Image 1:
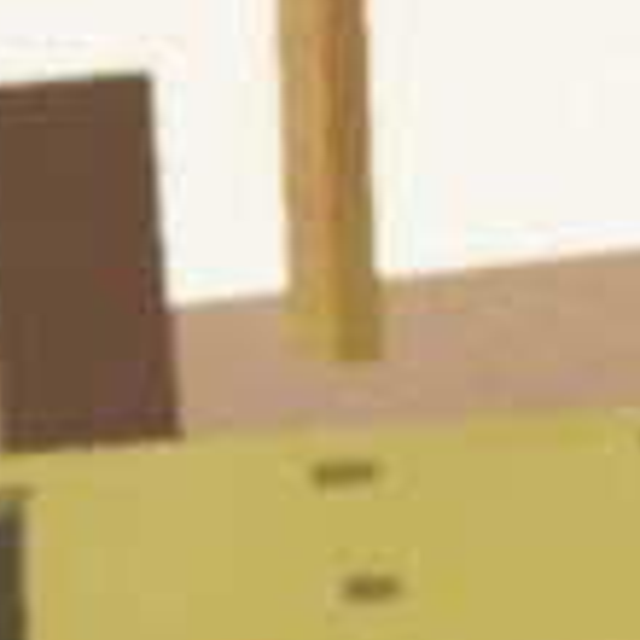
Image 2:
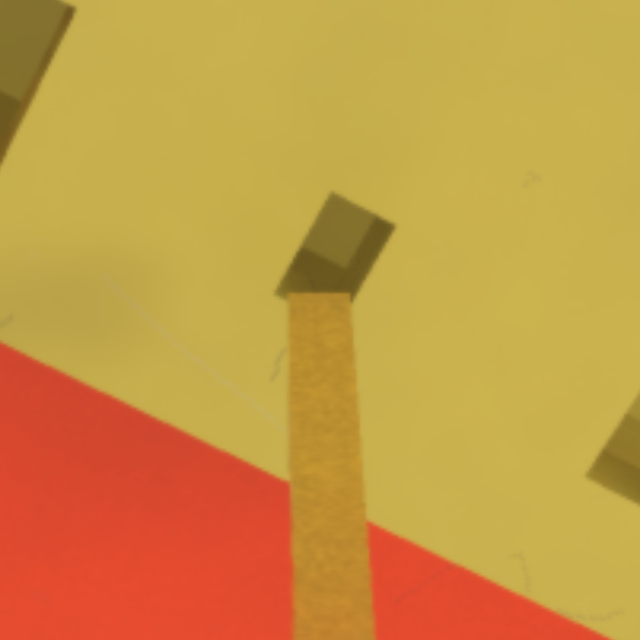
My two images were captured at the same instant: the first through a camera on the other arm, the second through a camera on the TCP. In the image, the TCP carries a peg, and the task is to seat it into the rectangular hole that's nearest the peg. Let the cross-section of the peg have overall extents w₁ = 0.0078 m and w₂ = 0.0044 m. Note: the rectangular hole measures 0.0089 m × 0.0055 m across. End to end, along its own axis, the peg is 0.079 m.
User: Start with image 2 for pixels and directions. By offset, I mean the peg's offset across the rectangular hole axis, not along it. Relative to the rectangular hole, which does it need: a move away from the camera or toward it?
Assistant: toward
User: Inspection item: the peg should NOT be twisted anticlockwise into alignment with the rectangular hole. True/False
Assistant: True
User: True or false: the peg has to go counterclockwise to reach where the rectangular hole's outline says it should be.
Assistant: False.
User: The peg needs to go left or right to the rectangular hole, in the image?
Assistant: Right
